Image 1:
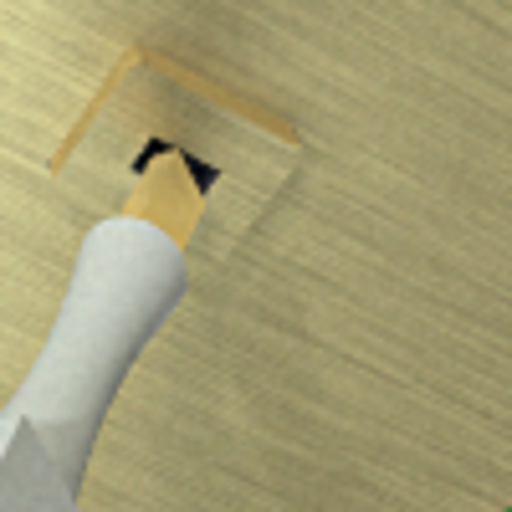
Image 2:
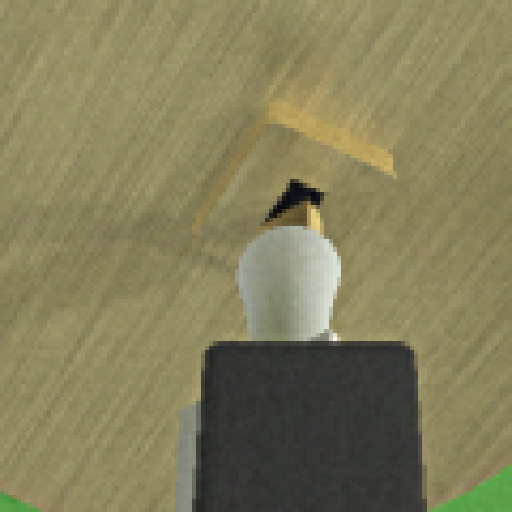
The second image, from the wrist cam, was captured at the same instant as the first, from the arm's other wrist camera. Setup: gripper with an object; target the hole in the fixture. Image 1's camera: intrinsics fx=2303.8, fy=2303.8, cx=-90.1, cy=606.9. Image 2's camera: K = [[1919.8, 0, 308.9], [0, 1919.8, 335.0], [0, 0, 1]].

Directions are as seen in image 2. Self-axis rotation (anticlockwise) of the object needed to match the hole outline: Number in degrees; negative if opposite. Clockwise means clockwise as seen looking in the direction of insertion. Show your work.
Across its tip, its midline runs from x=264, y=236 to x=314, y=208
Matched to the hole, that would run from x=275, y=246 to x=303, y=197
So it's rolled about 30° clockwise
So: 30
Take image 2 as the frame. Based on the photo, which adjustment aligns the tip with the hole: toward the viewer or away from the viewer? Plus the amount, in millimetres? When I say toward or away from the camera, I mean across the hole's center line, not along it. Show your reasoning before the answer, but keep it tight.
Image 2: tip at x=289, y=222, hole at x=291, y=212
Image 1: tip at x=179, y=180, hole at x=175, y=170
Let g be the gap along the axis, d the offset away from image 2's camera, and s the offset to the right in image 2
s ≈ -0.2 mm
In image 2 it looks 0.9 mm out along the axis: 0.59 g + 0.81 d = 0.9
In image 1 it looks 0.2 mm across the axis (right is positive): 0.97 d + 0.23 s = 0.2
Solving: g = 1.2 mm, d = 0.3 mm
So: toward, 0.3 mm
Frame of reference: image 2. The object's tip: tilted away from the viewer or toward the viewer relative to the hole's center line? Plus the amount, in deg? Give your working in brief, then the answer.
If it were straight, the object would be seen about 37° from end-on
It's seen about 18° from end-on
Its back end leans 37 - 18 = 19° toward the viewer, so its tip points away from the viewer
So: away, 19°
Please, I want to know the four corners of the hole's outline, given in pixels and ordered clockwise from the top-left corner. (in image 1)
x=153, y=139, x=217, y=172, x=196, y=201, x=133, y=168
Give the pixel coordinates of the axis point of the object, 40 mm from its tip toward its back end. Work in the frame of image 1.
x=17, y=489
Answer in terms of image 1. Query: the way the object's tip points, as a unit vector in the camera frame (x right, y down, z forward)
[0.33, -0.61, 0.72]
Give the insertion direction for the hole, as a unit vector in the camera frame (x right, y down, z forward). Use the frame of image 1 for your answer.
[0.01, -0.65, 0.76]
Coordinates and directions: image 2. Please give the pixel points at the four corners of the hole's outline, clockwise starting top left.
x=293, y=181, x=322, y=194, x=289, y=241, x=261, y=229
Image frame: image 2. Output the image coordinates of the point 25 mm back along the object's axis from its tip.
x=288, y=328
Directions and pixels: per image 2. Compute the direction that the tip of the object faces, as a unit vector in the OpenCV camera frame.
[-0.01, -0.36, 0.93]
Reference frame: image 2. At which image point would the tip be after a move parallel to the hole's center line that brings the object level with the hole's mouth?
x=289, y=214
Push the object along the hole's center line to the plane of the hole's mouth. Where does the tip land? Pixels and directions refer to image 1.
x=178, y=172
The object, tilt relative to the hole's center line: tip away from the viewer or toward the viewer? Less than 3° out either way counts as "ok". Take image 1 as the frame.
away
